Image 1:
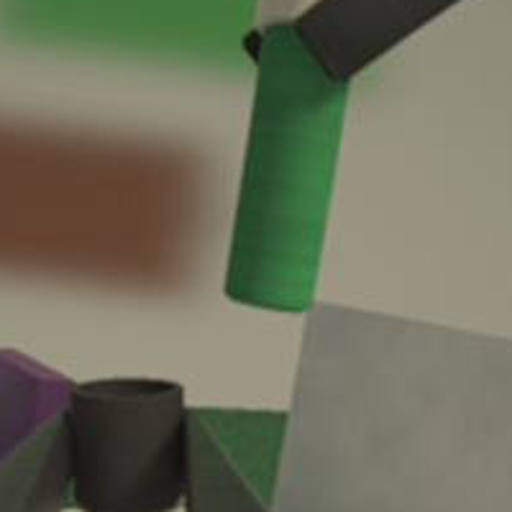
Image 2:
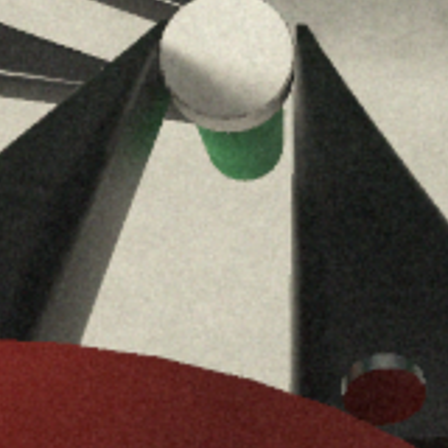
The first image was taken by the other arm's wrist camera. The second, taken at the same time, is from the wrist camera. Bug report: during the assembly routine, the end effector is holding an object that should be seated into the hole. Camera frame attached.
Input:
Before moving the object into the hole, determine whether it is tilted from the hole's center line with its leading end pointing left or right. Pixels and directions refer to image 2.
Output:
Right
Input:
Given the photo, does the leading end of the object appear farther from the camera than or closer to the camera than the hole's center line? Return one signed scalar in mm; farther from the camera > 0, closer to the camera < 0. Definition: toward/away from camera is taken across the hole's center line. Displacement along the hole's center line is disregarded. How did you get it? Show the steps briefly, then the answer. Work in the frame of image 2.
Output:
Image 2: leading end at (245, 144), hole at (253, 64)
Image 1: leading end at (266, 304), hole at (126, 387)
Let g be the gap along the axis, d the offset away from image 2's camera, and s the offset to the right in image 2
s ≈ 2.9 mm
In image 2 it looks -20.2 mm out along the axis: 0.43 g + 0.9 d - 0.01 s = -20.2
In image 1 it looks 17.4 mm out along the axis: 0.98 g - 0.01 d + 0.18 s = 17.4
Solving: g = 16.9 mm, d = -30.5 mm
So: -30.5
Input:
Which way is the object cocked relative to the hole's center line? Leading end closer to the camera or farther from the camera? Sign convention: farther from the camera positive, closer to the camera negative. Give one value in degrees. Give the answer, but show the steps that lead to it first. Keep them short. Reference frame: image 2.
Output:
Leading end at (245, 144)
50 mm back along its center line: (233, 84)
If it were straight, that would be at (267, 60)
The difference has a component of 30.2 px closer to the camera
At about 4.66 px/mm, that's 30.2 / 4.66 = 6.5 mm
Its rear end leans asin(6.5 / 50) = 7° that way, so its leading end points farther from the camera
So: 7
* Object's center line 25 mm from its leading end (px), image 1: (285, 189)
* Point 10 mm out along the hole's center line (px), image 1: (125, 339)
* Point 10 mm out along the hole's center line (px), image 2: (256, 49)
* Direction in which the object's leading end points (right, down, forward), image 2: [-0.03, 0.34, 0.94]
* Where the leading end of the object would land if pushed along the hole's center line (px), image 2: (240, 164)
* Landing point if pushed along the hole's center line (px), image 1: (265, 381)
